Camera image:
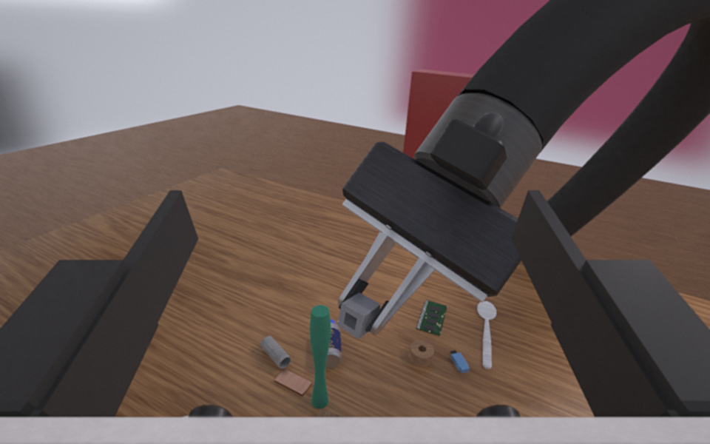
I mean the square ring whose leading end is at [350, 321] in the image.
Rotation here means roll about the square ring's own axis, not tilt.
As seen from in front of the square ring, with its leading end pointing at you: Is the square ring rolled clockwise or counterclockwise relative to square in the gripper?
counterclockwise
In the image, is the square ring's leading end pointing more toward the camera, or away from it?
toward
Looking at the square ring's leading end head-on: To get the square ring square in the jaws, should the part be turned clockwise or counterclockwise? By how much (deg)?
12° clockwise
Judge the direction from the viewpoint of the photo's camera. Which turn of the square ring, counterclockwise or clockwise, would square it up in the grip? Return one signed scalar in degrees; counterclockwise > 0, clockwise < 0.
-12
